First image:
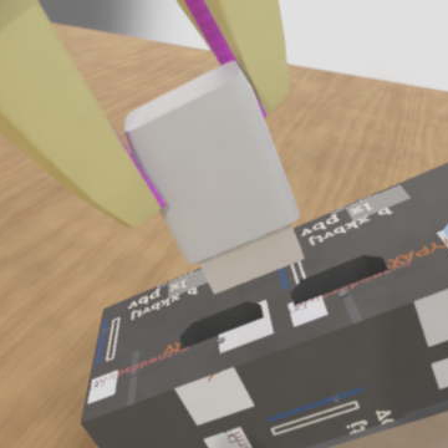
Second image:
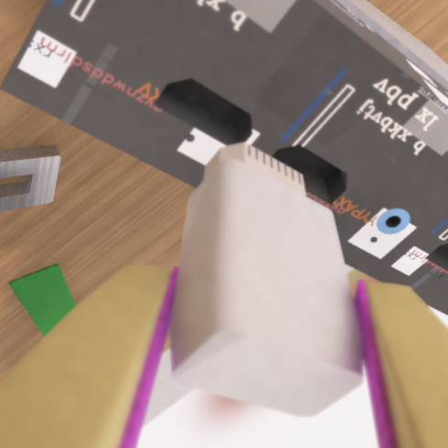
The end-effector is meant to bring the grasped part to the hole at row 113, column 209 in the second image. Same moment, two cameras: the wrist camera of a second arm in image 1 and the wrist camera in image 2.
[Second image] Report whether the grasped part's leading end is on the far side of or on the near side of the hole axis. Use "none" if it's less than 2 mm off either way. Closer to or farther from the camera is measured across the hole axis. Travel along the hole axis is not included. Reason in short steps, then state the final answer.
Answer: The second image: leading end at (260, 172), hole at (209, 113)
The first image: leading end at (256, 267), hole at (220, 323)
Let g be the gap along the axis, d the offset away from the second image's camera, and s the offset to the right in the second image
s ≈ 11.4 mm
In the second image it looks 11.7 mm out along the axis: 0.49 g + 0.86 d - 0.1 s = 11.7
In the first image it looks 7.8 mm out along the axis: 0.86 g - 0.48 d + 0.2 s = 7.8
Solving: g = 11.2 mm, d = 8.6 mm
Answer: Far side
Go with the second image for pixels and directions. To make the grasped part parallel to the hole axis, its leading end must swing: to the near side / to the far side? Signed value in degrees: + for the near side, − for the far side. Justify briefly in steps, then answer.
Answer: Leading end at (260, 172)
30 mm back along its center line: (267, 291)
If it were straight, that would be at (269, 286)
The difference has a component of 5.6 px to the far side
At about 4.2 px/mm, that's 5.6 / 4.2 = 1.3 mm
Its tail end leans asin(1.3 / 30) = 2° that way, so its leading end points to the near side
Answer: -2
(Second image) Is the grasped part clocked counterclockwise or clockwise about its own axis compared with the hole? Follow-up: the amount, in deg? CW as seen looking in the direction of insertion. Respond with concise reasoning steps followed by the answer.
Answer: Across its leading end, its midline runs from (217, 149) to (299, 194)
Matched to the hole, that would run from (218, 149) to (299, 194)
So it's rolled about 0°
Answer: 0°
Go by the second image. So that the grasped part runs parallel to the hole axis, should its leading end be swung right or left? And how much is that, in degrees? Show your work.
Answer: Leading end at (260, 172)
30 mm back along its center line: (267, 291)
If it were straight, that would be at (269, 286)
The difference has a component of 1.7 px left
At about 6.22 px/mm, that's 1.7 / 6.22 = 0.3 mm
Its tail end leans asin(0.3 / 30) = 1° that way, so its leading end points right
Answer: Left, 1°
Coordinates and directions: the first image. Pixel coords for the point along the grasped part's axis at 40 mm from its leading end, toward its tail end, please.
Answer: (187, 113)
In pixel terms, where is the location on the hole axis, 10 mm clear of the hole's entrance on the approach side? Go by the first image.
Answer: (203, 292)
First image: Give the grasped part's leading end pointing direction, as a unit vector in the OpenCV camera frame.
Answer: [0.45, 0.73, 0.52]
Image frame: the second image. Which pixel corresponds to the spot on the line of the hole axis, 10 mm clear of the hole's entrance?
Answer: (206, 137)
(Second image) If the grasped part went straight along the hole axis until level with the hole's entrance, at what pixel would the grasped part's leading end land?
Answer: (258, 144)
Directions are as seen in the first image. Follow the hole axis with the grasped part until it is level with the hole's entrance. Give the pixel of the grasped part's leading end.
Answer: (273, 303)
